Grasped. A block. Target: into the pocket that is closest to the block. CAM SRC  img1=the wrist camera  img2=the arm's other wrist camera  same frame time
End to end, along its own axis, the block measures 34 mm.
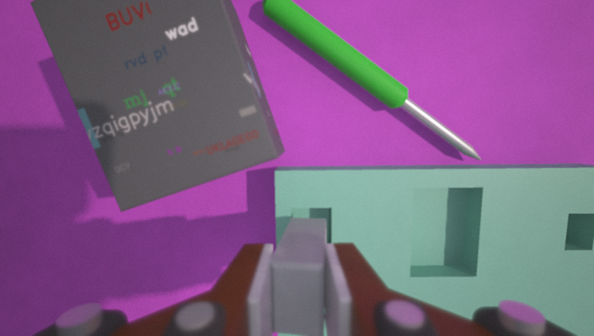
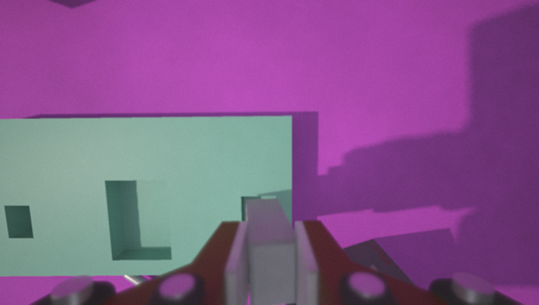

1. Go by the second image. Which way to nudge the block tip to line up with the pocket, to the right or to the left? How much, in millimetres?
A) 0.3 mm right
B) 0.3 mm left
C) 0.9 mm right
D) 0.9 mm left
D
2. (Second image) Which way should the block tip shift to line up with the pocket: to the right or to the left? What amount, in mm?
0.9 mm left
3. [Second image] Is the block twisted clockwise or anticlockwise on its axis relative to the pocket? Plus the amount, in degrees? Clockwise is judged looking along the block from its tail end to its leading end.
0°
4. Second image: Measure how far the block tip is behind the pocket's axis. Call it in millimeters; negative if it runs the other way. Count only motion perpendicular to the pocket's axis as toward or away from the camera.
-1.4
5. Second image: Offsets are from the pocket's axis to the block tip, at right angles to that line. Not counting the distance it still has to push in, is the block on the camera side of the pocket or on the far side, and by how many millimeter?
On the camera side, 1.4 mm.
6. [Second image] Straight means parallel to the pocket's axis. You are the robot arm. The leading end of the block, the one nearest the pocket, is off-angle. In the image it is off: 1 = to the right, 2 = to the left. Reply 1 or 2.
2
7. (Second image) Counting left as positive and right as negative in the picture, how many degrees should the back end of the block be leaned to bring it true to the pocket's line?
7°
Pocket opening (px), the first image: [311, 234]
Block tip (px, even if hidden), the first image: [309, 241]
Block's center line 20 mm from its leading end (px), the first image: [303, 269]
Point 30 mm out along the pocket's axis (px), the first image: [318, 279]
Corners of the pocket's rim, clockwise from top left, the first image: [291, 208], [331, 207], [331, 260], [292, 260]
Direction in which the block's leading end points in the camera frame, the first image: [0.13, -0.12, 0.98]
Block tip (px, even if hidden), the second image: [261, 219]
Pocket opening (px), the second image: [259, 220]
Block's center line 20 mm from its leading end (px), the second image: [267, 246]
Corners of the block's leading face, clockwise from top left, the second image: [248, 201], [274, 200], [274, 237], [249, 239]
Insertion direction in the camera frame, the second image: [0.00, -0.12, 0.99]
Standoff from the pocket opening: 2.9 mm
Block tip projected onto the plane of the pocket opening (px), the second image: [262, 216]
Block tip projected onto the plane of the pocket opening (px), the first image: [308, 237]
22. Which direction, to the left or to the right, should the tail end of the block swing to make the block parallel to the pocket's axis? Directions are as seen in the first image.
Right
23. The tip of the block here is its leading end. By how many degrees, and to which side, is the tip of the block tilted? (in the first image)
7° to the right
